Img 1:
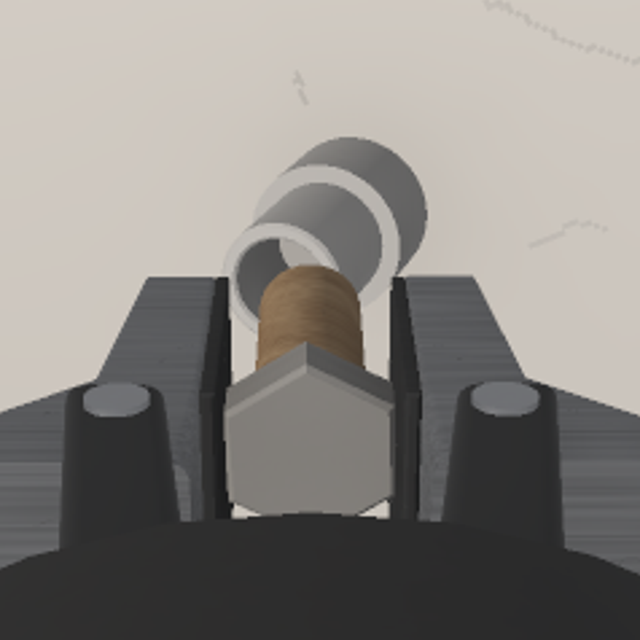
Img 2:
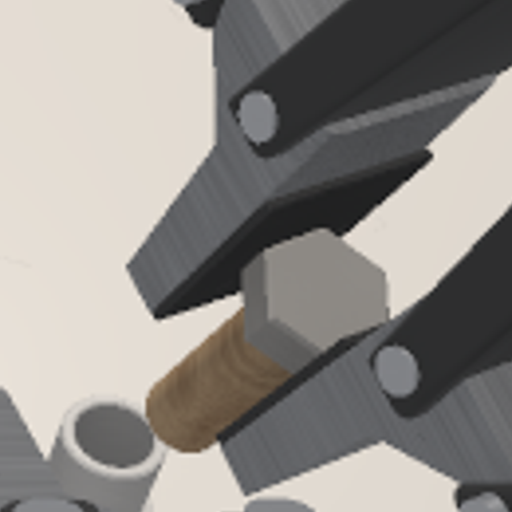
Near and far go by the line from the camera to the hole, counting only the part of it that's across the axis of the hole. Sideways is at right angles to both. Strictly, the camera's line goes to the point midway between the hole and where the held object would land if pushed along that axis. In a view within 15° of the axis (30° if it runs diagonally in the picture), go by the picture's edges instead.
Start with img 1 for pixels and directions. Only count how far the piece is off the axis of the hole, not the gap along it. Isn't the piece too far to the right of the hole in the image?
Yes
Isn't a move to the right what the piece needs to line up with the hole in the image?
No
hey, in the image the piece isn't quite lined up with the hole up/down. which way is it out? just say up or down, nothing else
up
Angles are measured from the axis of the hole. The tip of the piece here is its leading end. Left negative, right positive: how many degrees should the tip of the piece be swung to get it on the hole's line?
19°
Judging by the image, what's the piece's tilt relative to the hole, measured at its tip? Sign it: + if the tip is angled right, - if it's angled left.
-19°
